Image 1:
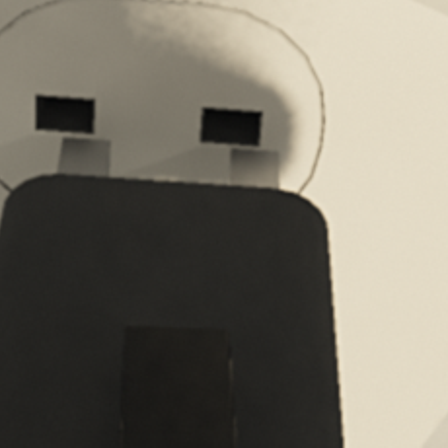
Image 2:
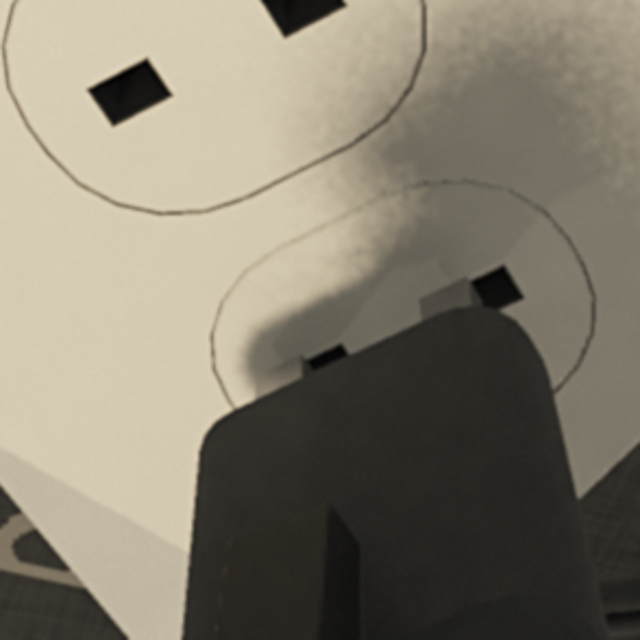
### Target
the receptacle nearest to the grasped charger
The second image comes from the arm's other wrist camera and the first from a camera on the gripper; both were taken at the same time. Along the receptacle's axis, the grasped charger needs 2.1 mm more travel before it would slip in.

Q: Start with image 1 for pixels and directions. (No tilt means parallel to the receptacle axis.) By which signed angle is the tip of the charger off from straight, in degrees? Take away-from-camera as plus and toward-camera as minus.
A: -3°
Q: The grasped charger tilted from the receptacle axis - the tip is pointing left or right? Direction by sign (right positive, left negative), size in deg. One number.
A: -1
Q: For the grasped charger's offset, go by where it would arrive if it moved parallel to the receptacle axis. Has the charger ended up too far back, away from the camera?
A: Yes
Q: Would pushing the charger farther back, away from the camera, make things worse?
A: Yes
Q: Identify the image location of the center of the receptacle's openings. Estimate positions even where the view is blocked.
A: (147, 120)
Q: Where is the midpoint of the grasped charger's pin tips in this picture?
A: (170, 153)
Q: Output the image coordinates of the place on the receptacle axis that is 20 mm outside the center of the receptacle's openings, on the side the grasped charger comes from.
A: (135, 218)
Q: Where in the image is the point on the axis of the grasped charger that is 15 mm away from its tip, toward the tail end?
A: (164, 232)
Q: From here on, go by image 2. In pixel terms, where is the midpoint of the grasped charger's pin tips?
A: (367, 336)
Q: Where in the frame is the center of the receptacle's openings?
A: (403, 334)
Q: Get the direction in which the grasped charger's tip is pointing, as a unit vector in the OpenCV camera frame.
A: [-0.03, -0.38, 0.92]
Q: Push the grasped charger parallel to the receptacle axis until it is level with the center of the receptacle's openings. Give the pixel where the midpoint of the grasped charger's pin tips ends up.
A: (366, 325)
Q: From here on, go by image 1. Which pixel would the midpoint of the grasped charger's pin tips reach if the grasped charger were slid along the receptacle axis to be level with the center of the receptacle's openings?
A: (171, 144)
